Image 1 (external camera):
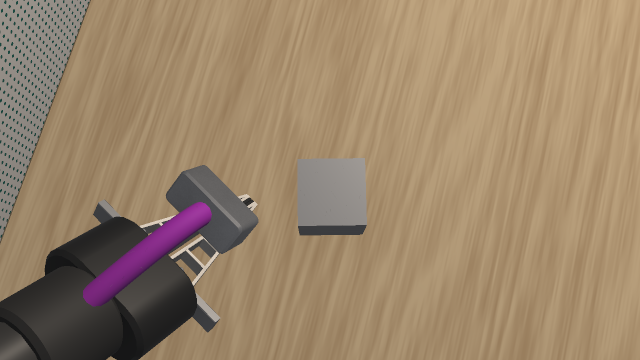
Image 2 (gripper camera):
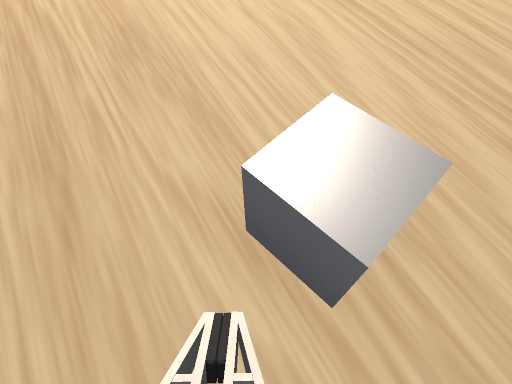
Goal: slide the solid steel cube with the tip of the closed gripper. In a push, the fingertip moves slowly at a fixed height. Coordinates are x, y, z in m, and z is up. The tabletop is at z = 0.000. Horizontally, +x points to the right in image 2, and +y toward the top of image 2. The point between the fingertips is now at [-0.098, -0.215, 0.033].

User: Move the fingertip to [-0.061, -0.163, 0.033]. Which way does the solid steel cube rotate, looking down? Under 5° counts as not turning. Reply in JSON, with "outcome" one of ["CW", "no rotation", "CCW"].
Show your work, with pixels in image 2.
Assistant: The push goes from [223, 321] to [325, 178].
In image 2, it goes mostly up.
The center of mass is at [332, 202]. Projected to the push's height, it's at [336, 191].
The push's line passes left of the center of mass.
Pushing up, left of the center of mass, turns it clockwise.
Answer: {"outcome": "CW"}
